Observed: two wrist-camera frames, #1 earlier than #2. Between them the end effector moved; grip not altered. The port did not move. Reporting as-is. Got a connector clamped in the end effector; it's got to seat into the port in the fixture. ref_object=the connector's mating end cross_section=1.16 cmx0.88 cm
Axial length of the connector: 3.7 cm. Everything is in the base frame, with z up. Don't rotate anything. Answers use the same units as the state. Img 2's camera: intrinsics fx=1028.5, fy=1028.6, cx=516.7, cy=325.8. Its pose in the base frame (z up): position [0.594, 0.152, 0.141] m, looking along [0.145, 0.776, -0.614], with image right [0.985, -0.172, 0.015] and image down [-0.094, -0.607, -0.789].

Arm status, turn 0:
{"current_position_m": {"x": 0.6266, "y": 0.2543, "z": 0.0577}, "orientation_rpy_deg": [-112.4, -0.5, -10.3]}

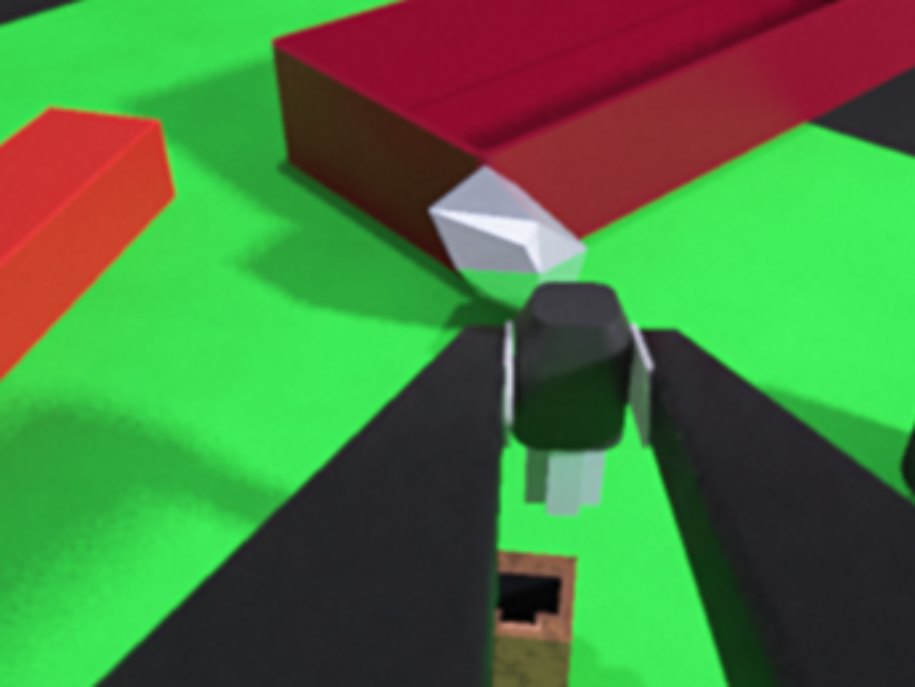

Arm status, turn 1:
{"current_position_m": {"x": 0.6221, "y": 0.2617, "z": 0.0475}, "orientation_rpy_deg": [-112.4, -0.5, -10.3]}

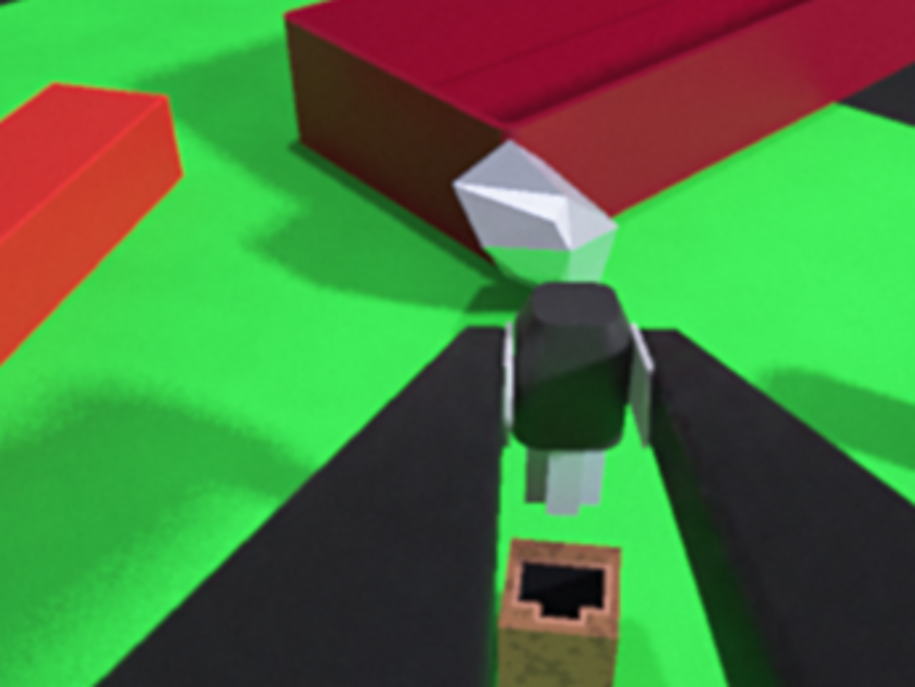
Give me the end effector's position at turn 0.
{"x": 0.6266, "y": 0.2543, "z": 0.0577}
